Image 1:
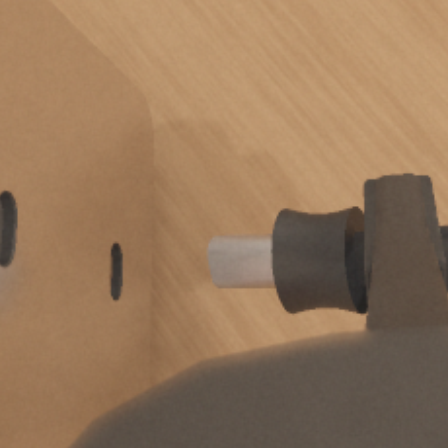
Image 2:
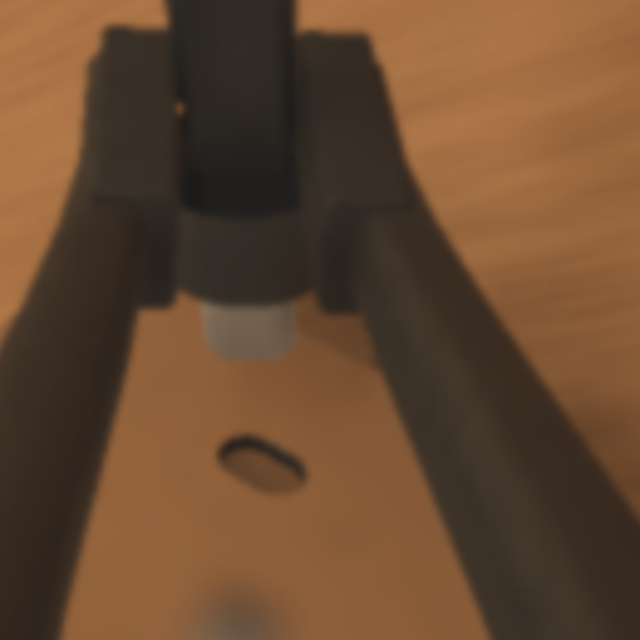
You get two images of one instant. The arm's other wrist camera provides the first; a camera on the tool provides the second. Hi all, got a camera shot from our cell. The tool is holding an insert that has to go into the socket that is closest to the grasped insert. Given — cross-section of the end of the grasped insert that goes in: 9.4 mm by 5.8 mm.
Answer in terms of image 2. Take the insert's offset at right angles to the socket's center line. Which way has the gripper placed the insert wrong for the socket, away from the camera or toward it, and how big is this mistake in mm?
Toward the camera, 2.5 mm.

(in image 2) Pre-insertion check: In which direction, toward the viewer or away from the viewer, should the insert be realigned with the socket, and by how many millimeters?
Away from the viewer, 2.5 mm

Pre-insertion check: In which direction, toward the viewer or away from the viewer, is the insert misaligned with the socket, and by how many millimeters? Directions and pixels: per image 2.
Toward the viewer, 2.5 mm

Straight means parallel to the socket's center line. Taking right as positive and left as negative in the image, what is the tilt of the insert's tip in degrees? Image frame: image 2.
3°

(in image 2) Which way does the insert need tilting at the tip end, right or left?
Left

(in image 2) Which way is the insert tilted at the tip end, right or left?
Right

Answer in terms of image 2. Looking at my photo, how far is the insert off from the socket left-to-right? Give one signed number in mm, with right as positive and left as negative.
-1.7 mm

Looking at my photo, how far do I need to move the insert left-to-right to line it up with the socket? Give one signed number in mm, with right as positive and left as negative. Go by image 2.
+1.7 mm

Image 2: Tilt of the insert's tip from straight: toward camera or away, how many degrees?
Away, 14°

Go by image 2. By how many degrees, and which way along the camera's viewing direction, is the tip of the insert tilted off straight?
14° away from the camera

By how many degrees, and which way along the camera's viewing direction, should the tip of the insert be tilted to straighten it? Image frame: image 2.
14° toward the camera

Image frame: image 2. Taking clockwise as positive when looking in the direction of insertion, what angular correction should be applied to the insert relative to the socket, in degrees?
32°

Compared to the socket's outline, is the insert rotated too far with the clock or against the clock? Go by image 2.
against
